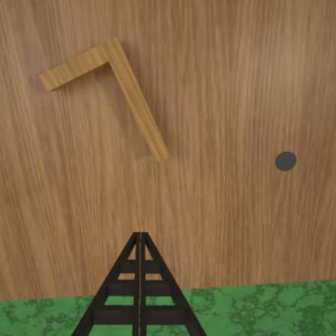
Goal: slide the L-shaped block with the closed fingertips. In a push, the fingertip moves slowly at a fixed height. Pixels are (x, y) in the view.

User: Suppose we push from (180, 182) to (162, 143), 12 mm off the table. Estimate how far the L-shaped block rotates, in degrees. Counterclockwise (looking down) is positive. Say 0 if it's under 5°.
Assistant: 0
